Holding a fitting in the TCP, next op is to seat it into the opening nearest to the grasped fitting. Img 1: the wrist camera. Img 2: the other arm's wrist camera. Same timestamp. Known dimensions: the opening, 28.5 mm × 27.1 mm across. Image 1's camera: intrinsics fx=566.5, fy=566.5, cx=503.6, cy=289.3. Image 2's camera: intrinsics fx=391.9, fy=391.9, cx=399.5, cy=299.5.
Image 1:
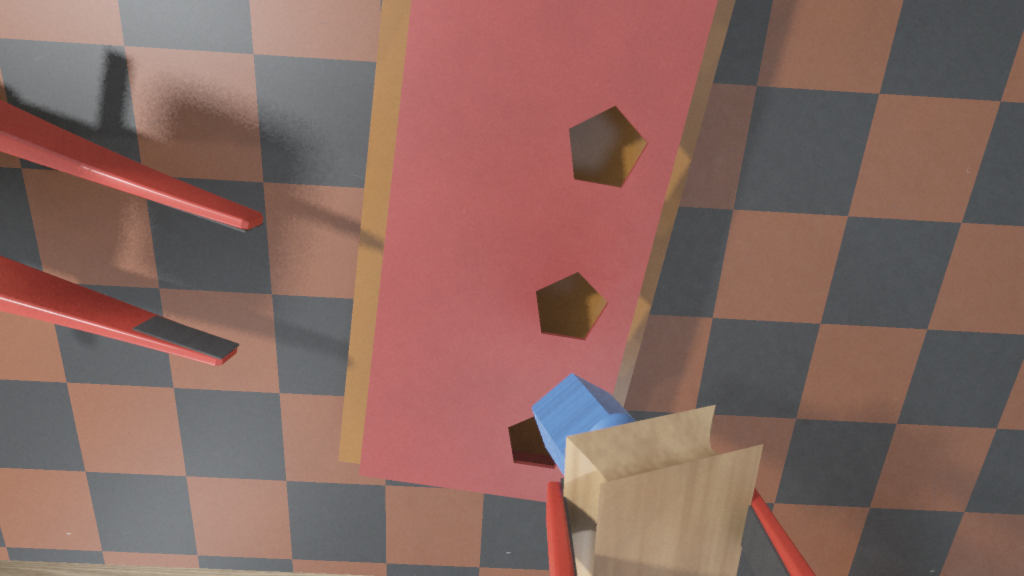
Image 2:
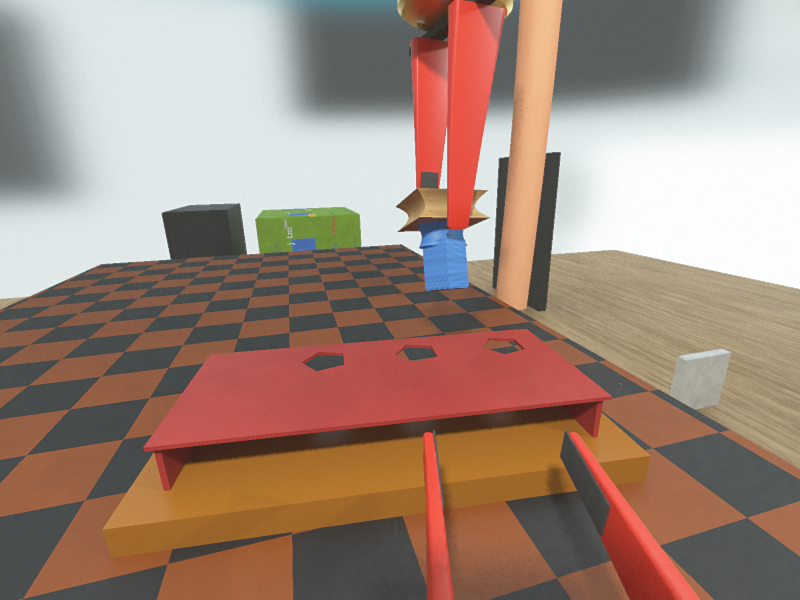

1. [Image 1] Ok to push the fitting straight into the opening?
No. Swing the fitting's tail end 17° left and 8° closer to the camera, pivoting on its tip. Turn it 10° clockwise, as seen from its tail end. Shift the fitting 9 mm right and 17 mm closer to the camera. Then push it straight in.
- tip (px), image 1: (569, 410)
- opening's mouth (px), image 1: (569, 308)
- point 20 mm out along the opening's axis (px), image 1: (576, 328)
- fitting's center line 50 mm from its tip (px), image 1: (653, 519)
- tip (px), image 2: (446, 289)
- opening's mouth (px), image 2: (416, 352)
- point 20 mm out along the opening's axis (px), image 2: (416, 324)
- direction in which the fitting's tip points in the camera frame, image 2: [0.07, 1.00, -0.01]
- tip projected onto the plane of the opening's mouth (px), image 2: (445, 350)
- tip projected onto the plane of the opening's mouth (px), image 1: (556, 353)
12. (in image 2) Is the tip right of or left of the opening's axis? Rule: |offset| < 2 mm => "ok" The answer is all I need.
right
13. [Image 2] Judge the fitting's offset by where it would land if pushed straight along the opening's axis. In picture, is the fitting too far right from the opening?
Yes
